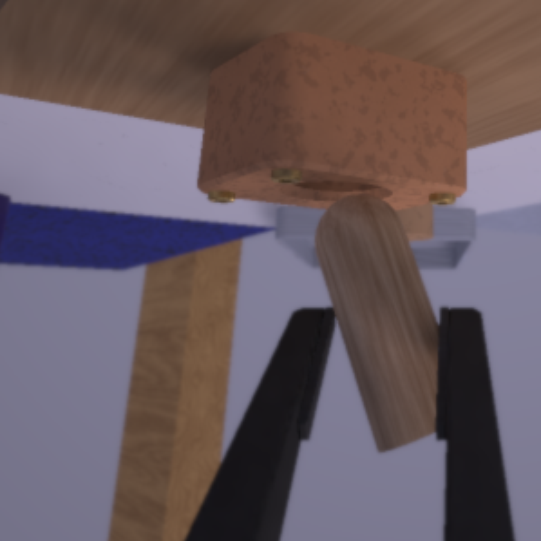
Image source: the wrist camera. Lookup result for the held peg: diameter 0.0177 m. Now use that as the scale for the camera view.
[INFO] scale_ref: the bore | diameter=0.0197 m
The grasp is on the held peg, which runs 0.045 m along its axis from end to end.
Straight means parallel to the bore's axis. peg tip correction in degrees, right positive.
21
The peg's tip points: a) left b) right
a
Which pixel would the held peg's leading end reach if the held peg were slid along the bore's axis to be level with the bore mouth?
(347, 185)
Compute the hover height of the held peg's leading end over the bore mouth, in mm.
2.4
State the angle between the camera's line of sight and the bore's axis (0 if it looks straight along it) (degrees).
80
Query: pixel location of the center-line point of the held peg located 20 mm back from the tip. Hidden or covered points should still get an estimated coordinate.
(378, 295)
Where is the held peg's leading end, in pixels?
(346, 197)
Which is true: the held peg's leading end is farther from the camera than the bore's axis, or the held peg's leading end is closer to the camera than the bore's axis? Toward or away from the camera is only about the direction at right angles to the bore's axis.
Closer
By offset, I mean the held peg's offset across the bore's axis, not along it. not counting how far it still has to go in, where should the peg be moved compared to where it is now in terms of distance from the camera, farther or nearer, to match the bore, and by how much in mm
farther, 7.6 mm
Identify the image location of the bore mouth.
(336, 192)
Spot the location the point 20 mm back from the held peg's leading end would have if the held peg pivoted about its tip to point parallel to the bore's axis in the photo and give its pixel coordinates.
(340, 302)
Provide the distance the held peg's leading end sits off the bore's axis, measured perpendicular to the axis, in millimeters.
7.9
